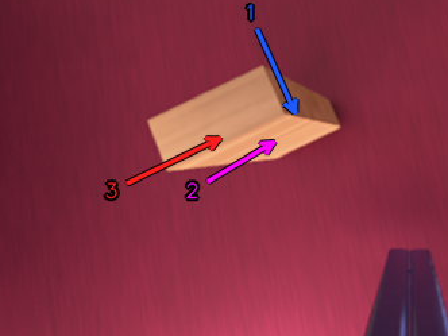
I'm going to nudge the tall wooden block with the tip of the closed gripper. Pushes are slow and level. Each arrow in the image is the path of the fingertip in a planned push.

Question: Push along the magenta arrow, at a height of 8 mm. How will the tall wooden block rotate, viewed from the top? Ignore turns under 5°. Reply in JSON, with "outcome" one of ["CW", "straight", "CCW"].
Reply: {"outcome": "straight"}
